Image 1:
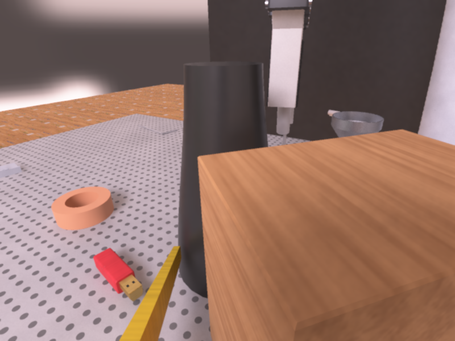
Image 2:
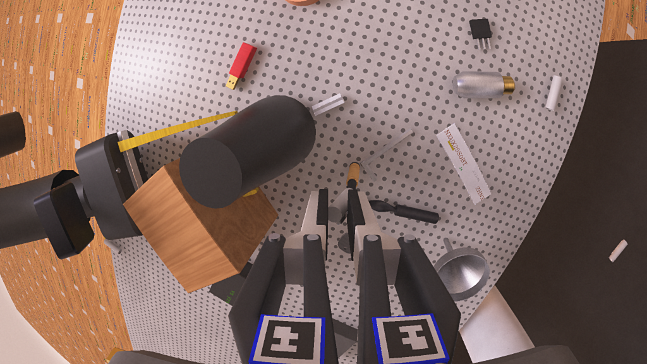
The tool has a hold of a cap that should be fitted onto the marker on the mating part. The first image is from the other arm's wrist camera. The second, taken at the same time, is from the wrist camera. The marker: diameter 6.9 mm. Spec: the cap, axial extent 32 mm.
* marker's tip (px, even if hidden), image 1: (284, 133)
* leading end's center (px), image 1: (282, 131)
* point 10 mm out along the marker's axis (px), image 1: (285, 120)
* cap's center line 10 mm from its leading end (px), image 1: (283, 120)
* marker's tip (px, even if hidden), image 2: (349, 196)
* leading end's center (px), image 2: (349, 194)
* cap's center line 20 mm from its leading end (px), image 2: (340, 206)
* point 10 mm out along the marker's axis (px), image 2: (348, 202)
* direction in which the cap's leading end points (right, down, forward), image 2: [0.39, -0.30, 0.87]
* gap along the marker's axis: 1 mm
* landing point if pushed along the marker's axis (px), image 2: (349, 194)
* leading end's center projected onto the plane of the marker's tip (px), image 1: (282, 133)

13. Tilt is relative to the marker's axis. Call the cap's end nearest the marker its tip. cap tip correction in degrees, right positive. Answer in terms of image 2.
-13

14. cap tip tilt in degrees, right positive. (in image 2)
13

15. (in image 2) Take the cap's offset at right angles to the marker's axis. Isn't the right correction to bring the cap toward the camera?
No

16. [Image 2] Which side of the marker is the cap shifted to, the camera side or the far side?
The camera side, 2 mm.
